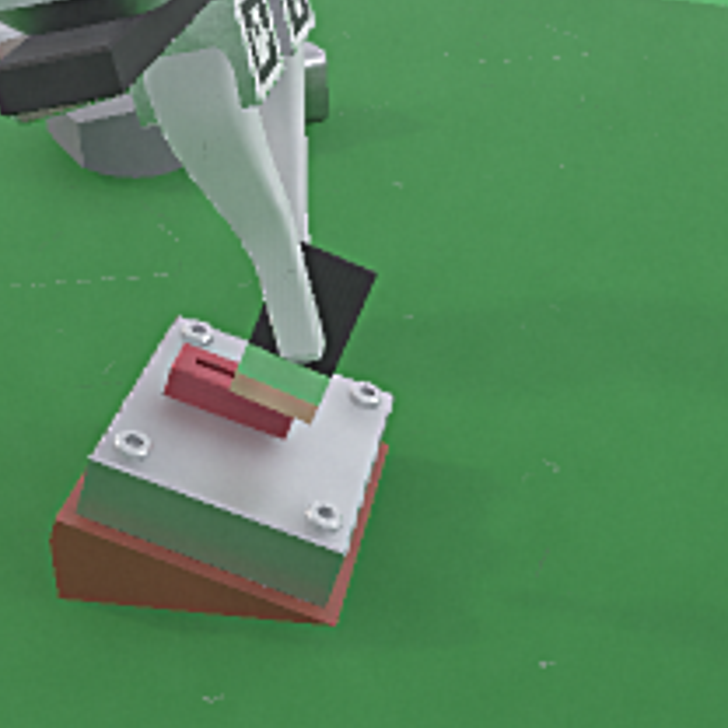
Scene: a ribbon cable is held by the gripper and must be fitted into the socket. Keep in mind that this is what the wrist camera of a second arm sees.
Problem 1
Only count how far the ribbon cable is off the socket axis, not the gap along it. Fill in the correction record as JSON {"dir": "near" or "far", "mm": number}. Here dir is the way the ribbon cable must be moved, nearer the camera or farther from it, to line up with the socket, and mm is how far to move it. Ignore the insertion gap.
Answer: {"dir": "far", "mm": 9}

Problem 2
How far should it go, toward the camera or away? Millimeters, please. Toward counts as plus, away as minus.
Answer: -9 mm

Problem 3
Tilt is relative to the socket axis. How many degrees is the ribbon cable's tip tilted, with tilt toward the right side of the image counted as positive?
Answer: -4°

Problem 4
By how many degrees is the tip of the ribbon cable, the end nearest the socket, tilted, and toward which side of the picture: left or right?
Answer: 4° to the left

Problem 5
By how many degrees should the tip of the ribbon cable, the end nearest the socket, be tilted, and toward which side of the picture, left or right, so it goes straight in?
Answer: 4° to the right

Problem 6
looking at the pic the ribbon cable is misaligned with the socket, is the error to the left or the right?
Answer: to the right

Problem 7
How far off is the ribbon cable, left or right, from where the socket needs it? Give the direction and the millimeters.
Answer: 7 mm right

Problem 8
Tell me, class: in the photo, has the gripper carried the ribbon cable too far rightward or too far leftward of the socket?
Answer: It has carried it too far rightward.
